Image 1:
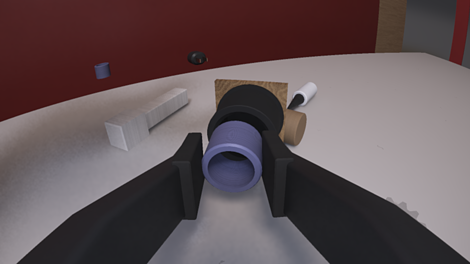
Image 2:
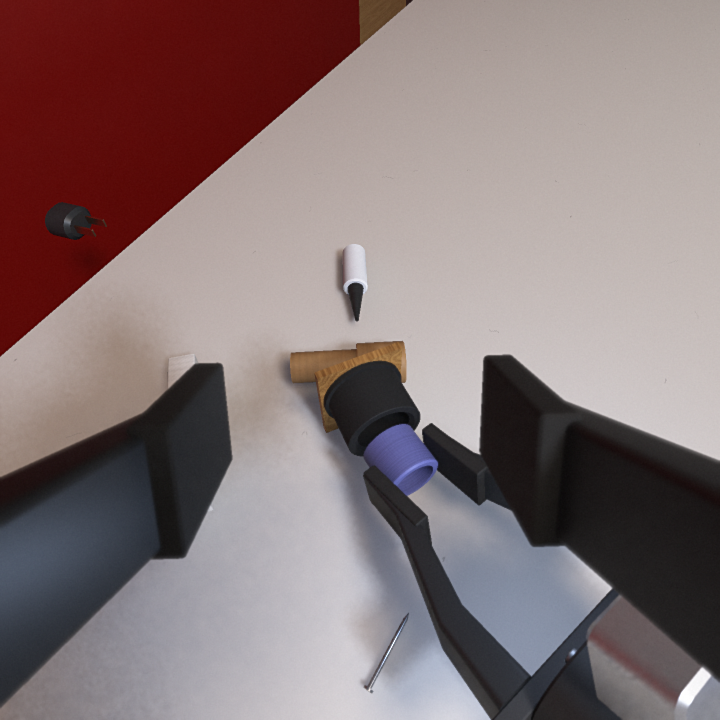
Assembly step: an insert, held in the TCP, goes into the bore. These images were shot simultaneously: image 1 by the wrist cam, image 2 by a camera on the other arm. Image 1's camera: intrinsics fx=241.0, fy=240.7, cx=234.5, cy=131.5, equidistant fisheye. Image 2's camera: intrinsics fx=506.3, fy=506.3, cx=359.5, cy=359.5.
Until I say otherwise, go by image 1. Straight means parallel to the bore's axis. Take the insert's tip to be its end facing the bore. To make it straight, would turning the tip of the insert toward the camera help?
Yes
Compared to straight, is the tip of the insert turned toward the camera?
No
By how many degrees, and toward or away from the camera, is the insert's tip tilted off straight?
3.1 degrees, away from the camera.
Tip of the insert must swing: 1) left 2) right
2
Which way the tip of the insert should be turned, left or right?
It should be turned to the right.
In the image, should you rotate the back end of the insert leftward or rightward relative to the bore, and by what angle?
Leftward, 5.6°
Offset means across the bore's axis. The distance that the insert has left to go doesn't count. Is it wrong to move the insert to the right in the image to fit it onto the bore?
No
